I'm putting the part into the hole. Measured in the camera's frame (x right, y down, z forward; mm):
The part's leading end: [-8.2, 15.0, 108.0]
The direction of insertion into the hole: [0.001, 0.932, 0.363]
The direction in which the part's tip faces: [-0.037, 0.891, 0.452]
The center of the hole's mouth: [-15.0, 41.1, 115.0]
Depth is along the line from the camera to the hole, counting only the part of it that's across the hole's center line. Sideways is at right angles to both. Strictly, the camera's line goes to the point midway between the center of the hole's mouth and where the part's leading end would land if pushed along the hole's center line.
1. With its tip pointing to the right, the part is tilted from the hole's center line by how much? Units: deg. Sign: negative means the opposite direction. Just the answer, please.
-2
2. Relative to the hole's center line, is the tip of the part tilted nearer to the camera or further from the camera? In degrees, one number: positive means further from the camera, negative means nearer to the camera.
6
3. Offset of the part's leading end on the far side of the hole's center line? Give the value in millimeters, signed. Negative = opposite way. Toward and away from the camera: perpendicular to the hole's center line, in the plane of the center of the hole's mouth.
2.0
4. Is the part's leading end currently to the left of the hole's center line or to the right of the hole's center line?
Right
